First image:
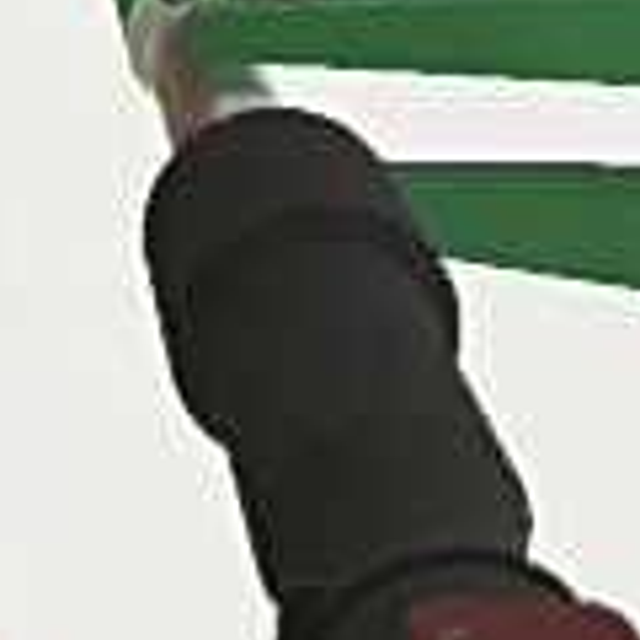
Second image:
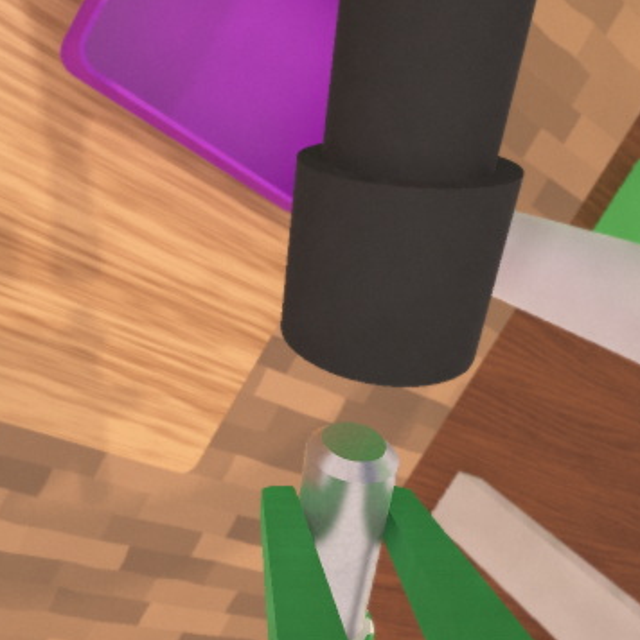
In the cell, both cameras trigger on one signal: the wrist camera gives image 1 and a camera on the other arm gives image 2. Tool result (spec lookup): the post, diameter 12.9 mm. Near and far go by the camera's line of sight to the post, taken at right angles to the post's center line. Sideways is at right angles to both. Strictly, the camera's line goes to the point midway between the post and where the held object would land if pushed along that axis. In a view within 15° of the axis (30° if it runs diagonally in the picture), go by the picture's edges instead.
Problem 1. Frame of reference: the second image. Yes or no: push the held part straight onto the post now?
Yes. It's lined up and straight, so guide it straight on.
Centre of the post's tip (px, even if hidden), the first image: (239, 160)
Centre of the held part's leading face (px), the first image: (269, 228)
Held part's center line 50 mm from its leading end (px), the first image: (389, 531)
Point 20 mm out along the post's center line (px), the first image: (269, 240)
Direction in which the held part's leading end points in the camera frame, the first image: [-0.01, -0.38, 0.92]
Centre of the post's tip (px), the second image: (353, 440)
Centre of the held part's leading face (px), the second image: (373, 336)
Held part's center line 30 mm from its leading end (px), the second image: (416, 93)
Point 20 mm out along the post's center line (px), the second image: (375, 316)
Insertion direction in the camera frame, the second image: [0.00, 0.90, 0.43]
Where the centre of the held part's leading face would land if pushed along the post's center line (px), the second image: (354, 442)
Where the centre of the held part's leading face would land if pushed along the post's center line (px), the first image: (243, 159)
